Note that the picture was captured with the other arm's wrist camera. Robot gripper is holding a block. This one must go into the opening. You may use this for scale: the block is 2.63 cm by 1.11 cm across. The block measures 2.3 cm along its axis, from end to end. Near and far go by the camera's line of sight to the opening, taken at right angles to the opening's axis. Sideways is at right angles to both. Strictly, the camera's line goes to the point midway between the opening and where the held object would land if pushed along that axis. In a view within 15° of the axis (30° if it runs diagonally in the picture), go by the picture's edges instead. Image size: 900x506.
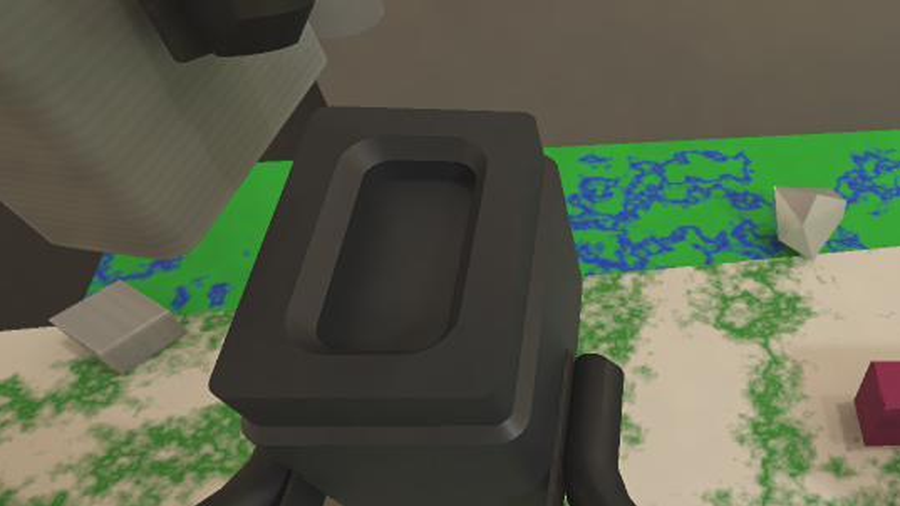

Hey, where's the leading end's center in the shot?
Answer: (201, 136)
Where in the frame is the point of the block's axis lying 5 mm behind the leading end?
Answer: (155, 75)
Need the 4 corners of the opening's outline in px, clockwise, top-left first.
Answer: (360, 145), (474, 148), (435, 339), (298, 338)
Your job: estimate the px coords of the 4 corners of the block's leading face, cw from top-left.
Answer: (214, 36), (334, 53), (185, 264), (32, 242)
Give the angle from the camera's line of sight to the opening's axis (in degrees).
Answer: 49
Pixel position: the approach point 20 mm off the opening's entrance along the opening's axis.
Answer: (292, 52)
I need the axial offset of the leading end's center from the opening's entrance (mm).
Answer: 17.0
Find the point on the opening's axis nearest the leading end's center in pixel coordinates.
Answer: (312, 88)
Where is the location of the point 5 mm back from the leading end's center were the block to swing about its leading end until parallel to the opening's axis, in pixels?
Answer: (154, 76)
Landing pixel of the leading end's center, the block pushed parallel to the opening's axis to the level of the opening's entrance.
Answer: (314, 278)
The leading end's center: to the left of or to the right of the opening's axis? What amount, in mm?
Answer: 9.6 mm left
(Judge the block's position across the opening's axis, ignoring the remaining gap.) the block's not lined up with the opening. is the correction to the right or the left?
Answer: to the right
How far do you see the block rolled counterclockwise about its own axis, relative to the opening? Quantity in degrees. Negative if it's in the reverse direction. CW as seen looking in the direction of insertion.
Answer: -9
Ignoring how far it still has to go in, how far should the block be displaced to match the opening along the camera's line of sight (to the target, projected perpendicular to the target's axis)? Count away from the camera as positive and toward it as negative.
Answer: +1.2 mm
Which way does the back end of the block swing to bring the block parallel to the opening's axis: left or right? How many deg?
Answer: 2 degrees left
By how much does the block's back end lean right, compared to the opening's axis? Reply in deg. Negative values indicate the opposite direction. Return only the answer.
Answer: +2
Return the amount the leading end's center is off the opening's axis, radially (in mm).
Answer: 9.7
